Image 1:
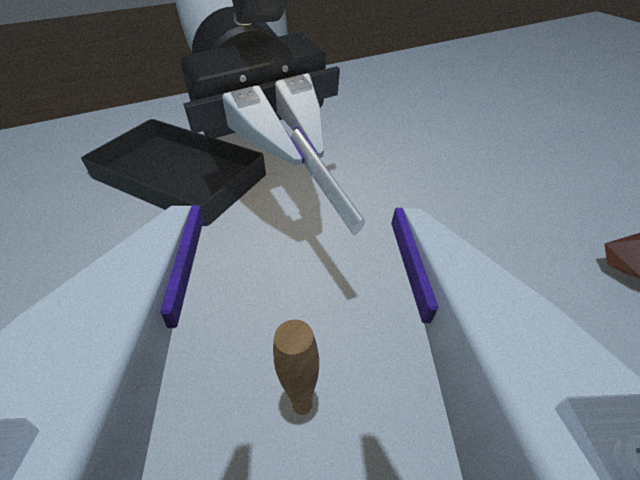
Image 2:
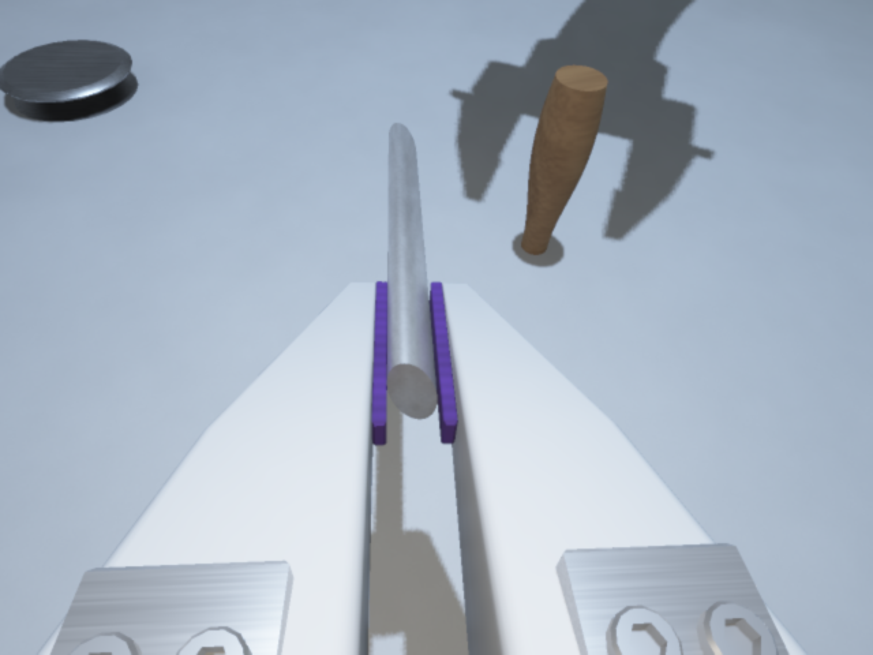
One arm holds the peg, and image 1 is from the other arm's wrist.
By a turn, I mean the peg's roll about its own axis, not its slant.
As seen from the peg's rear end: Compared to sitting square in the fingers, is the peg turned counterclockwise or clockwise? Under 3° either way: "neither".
counterclockwise
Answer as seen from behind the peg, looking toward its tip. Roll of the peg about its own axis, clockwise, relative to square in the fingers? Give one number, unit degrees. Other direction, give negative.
-16
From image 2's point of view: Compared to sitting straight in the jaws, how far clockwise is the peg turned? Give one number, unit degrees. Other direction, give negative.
-16
